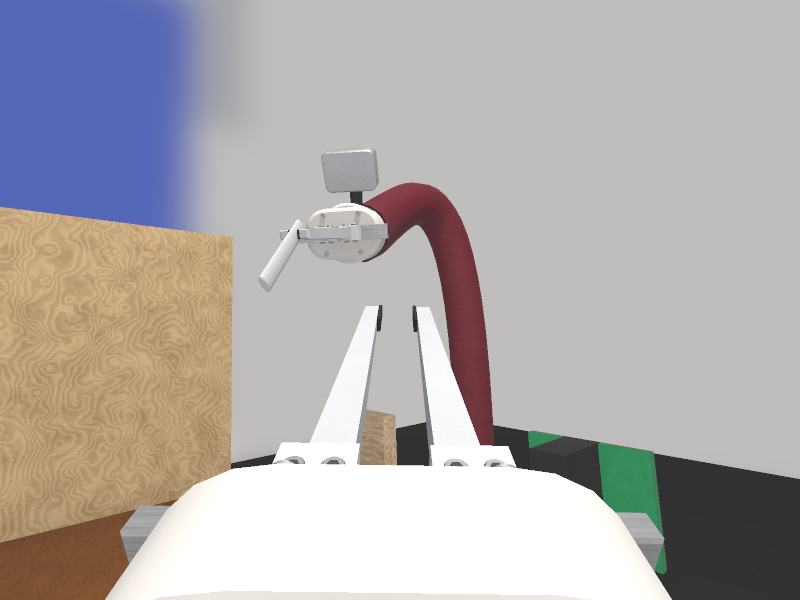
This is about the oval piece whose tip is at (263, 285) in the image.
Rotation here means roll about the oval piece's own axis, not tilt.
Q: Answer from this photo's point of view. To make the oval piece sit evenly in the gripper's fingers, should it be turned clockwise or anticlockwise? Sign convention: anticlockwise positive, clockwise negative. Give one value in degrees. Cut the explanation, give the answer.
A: -9.4

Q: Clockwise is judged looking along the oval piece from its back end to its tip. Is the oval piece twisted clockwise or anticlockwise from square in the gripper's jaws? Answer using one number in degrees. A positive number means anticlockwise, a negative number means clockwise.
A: -9.4
